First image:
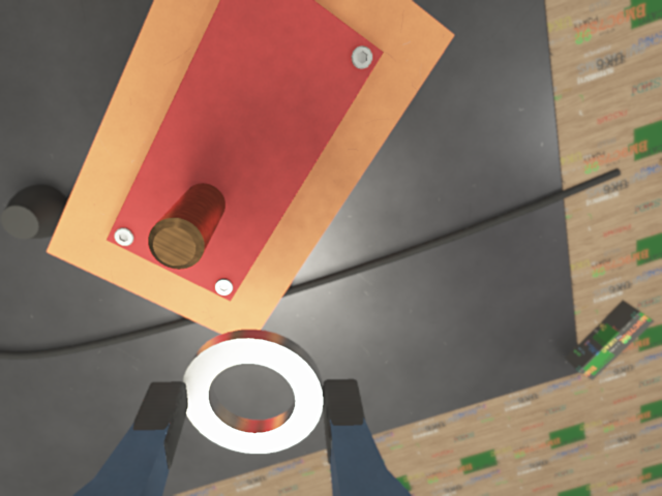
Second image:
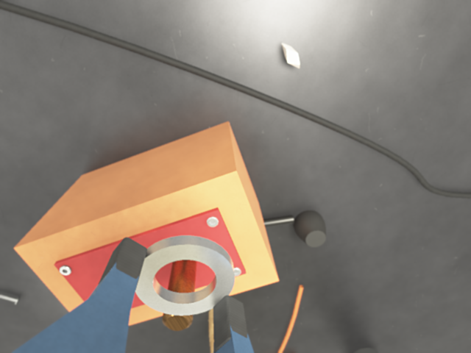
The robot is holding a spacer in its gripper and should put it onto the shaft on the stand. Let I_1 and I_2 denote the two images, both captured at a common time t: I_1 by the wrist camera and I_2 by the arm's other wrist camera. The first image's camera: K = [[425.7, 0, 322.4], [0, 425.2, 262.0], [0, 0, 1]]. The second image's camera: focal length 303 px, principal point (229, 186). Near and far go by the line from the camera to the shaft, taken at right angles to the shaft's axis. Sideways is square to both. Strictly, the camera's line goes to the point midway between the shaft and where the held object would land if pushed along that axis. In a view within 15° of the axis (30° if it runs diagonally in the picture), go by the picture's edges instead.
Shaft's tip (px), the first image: (174, 246)
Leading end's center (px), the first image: (255, 386)
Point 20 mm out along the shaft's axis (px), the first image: (152, 278)
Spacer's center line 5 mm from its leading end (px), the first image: (252, 398)
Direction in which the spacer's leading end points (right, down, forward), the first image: [0.02, -0.38, 0.93]
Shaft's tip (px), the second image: (176, 323)
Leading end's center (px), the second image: (185, 272)
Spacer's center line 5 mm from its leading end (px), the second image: (185, 282)
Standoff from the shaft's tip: 11.4 mm
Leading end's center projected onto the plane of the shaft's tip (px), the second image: (187, 253)
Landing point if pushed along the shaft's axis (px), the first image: (257, 362)
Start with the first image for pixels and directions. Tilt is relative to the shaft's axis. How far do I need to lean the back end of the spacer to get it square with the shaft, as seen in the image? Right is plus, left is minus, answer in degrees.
5.4°
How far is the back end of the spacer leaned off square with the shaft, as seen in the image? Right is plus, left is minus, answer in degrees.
-5.4°
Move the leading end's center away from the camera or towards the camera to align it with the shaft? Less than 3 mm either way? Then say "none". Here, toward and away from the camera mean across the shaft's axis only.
Towards
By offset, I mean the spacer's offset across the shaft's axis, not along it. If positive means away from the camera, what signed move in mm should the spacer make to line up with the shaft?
-29.5 mm
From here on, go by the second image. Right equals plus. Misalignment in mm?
0.9 mm
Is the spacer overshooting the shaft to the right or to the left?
right
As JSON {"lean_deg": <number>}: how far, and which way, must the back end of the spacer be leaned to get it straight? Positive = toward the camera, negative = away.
{"lean_deg": 3.4}
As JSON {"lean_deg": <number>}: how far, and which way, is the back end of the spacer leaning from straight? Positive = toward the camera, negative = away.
{"lean_deg": -3.4}
